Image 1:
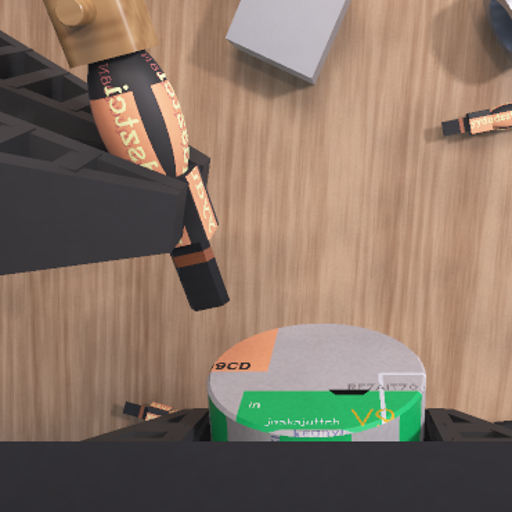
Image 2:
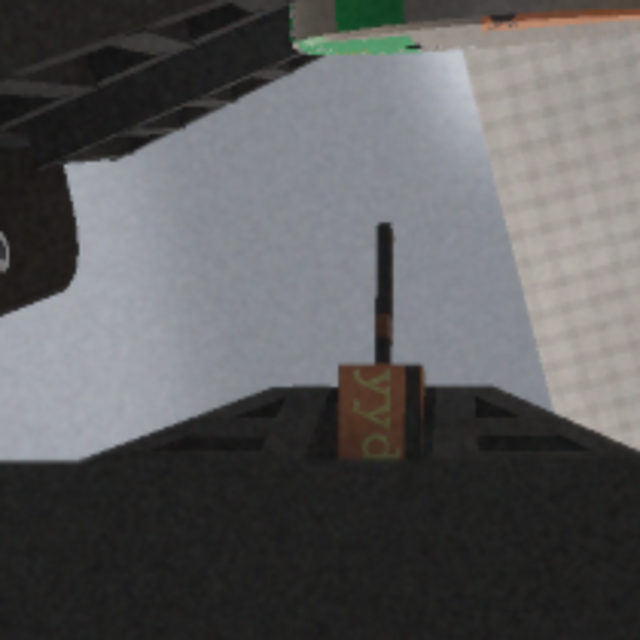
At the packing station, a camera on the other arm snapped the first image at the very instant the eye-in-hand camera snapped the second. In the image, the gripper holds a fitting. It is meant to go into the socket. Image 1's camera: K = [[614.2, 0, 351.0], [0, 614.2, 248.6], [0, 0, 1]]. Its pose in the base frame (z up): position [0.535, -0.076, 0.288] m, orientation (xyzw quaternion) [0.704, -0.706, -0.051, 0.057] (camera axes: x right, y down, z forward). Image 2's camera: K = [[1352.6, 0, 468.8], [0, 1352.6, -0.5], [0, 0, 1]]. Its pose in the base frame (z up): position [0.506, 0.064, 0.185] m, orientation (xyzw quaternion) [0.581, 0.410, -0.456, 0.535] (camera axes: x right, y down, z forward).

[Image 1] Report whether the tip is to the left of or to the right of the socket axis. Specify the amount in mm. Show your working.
Tip at (209, 307), socket at (349, 392)
Gap along the axis ≈ 16.7 mm
Pushed straight in, it lands at (217, 401)
Its miss has a component of 132.3 px to the left
Scale that way ≈ 6.11 px/mm
Offset = 132.3 / 6.11 = 21.7 mm
Answer: left, 21.7 mm
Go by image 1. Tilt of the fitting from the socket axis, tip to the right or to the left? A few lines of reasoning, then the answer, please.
Tip at (209, 307)
30 mm back along its center line: (139, 116)
If it were straight, that would be at (193, 108)
The difference has a component of 53.9 px to the left
At about 7.49 px/mm, that's 53.9 / 7.49 = 7.2 mm
Its back end leans asin(7.2 / 30) = 14° that way, so its tip points to the right
Answer: right
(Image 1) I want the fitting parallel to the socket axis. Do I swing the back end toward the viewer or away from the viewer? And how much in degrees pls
away, 3°
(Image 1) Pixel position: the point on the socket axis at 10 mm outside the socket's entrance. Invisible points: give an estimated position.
(349, 338)
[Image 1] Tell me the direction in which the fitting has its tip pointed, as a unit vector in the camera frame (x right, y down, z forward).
[0.23, 0.90, 0.38]
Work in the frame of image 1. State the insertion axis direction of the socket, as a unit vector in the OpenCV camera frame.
[0.00, 0.95, 0.32]
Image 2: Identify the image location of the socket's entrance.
(413, 46)
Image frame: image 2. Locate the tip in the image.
(385, 227)
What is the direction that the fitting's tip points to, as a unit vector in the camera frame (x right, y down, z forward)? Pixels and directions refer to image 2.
[0.00, -0.95, 0.32]
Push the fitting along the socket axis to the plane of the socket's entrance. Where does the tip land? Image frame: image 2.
(371, 35)
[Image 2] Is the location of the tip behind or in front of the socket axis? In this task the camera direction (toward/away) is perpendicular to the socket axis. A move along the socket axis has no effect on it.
in front
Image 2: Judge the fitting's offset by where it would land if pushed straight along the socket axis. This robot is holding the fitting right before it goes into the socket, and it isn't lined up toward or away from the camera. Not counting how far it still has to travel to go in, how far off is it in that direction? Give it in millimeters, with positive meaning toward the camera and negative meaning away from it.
+21.3 mm
